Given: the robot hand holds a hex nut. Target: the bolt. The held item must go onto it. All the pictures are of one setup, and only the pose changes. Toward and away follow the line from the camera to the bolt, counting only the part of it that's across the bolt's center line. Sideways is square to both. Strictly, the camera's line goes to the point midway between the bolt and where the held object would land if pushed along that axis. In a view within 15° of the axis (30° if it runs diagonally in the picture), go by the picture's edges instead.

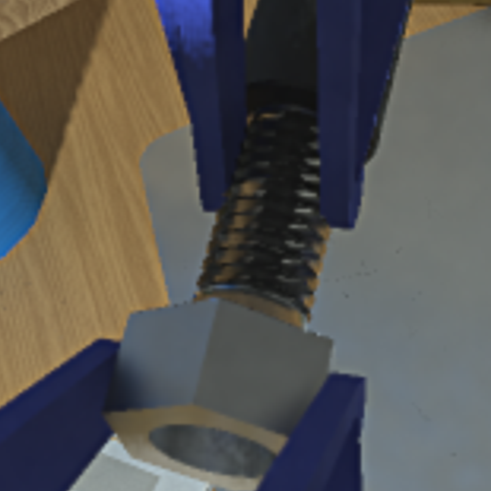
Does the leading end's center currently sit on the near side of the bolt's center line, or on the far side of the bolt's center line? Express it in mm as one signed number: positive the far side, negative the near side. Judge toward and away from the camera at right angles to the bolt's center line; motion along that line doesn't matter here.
-3
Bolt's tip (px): (249, 319)

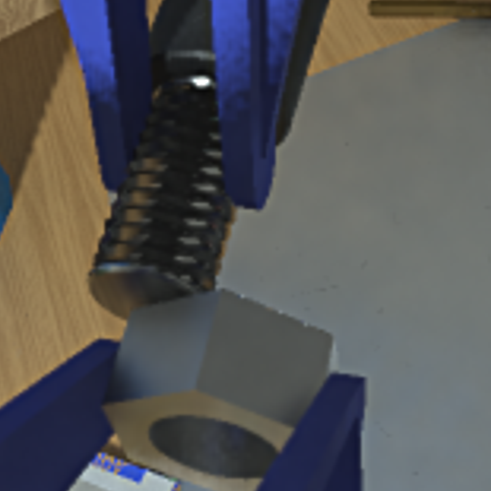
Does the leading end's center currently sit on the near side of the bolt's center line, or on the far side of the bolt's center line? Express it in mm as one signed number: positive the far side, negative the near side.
4
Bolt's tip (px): (145, 302)

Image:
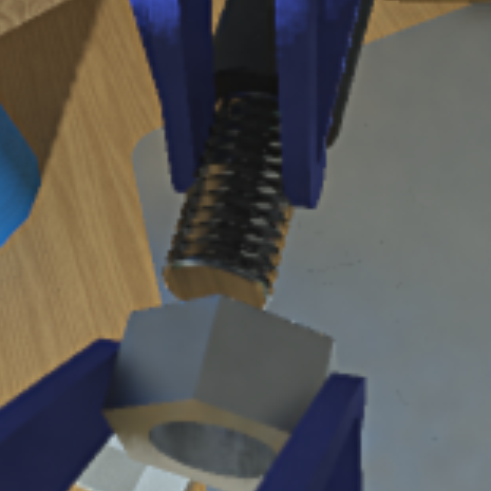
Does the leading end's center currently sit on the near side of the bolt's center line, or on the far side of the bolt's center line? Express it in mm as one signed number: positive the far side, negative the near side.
-11
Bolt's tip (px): (215, 292)

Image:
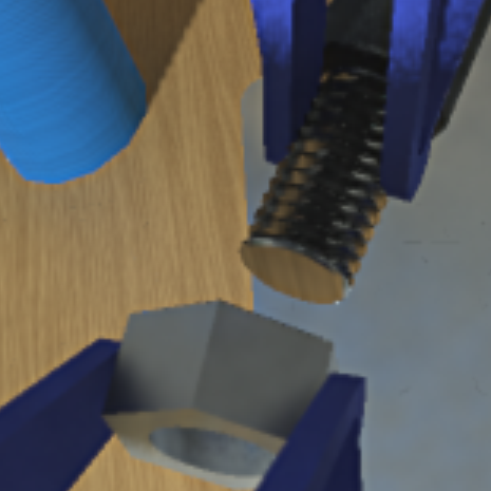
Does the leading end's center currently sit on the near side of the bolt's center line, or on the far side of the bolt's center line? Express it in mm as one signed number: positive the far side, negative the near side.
-2
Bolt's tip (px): (292, 275)

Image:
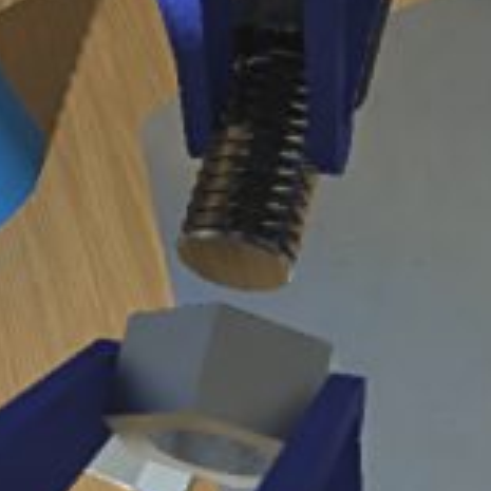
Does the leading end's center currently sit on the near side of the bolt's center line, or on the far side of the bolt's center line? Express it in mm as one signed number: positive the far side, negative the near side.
2
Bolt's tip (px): (233, 265)

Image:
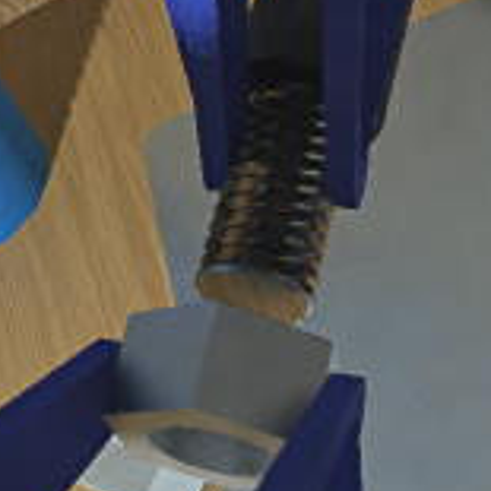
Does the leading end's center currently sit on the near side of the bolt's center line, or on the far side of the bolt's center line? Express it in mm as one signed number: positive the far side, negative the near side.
0
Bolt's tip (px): (252, 299)

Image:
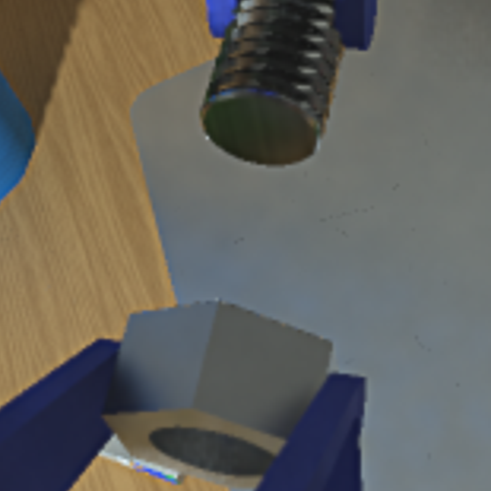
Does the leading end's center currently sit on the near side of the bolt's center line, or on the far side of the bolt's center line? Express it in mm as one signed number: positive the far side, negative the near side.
14
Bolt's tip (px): (259, 132)

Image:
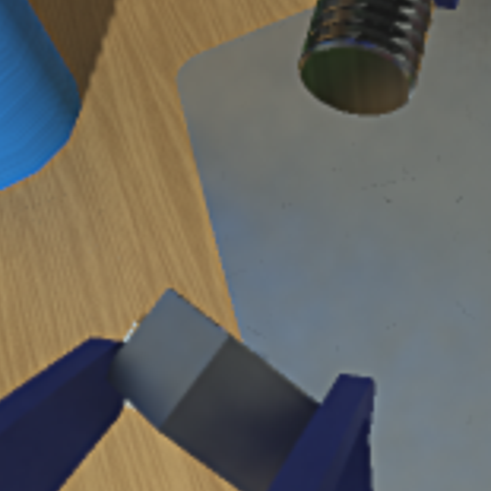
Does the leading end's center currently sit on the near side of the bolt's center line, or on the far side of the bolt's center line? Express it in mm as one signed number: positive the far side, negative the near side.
11
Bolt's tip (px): (355, 82)
